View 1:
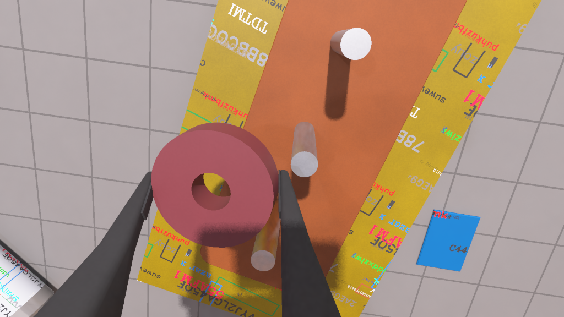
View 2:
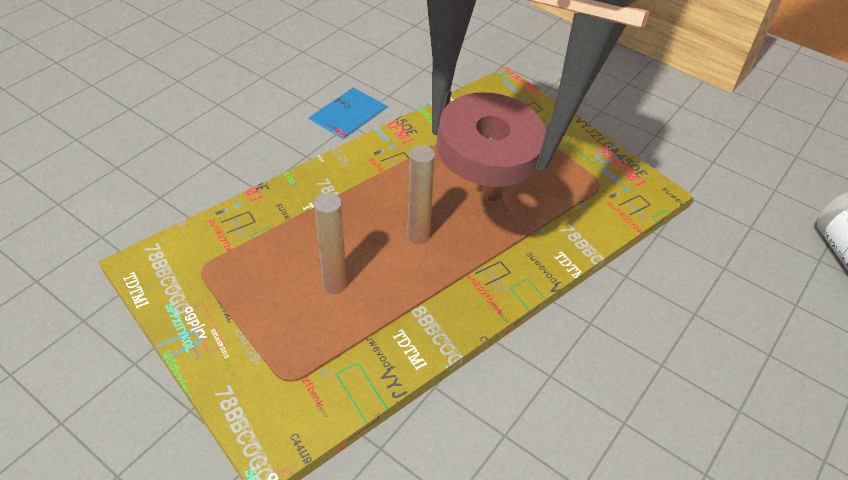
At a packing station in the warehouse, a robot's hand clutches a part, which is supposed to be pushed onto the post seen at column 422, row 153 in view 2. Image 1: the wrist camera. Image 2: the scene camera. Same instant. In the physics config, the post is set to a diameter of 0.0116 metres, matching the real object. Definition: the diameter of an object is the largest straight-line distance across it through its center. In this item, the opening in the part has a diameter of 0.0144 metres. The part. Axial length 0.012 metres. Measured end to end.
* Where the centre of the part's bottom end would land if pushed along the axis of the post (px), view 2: [484, 178]
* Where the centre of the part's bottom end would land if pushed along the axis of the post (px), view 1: [230, 164]
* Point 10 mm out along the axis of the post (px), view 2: [422, 137]
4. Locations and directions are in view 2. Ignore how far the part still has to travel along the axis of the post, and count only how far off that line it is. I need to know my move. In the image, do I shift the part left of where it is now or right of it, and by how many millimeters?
Left of it, 28.9 mm
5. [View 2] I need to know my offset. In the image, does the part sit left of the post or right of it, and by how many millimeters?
Right of it, 28.9 mm
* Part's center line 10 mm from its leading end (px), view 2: [492, 131]
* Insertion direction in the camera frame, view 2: [-0.04, 0.67, 0.74]
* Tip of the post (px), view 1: [304, 164]
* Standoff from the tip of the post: 17.6 mm
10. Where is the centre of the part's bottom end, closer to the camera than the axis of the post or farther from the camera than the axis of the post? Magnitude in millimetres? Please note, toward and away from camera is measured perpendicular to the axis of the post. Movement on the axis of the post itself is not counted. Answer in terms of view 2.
13.0 mm closer
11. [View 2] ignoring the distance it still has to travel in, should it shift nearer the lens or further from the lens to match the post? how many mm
further from the lens, 13.0 mm
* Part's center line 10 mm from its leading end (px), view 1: [212, 189]
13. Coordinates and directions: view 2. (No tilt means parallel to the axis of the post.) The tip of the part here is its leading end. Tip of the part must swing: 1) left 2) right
2
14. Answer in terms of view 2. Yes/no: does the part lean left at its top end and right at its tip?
no
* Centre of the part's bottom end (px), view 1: [221, 179]
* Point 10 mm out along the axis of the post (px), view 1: [304, 172]
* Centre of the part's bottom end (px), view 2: [488, 148]
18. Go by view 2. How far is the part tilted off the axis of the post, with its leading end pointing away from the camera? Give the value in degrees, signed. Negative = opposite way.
+3
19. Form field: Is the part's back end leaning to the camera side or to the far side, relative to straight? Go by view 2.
The back end leans 3° to the camera side.
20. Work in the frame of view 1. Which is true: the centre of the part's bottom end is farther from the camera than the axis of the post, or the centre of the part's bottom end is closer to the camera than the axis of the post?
Farther
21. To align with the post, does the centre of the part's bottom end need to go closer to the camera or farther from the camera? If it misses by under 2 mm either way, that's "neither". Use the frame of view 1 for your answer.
Closer
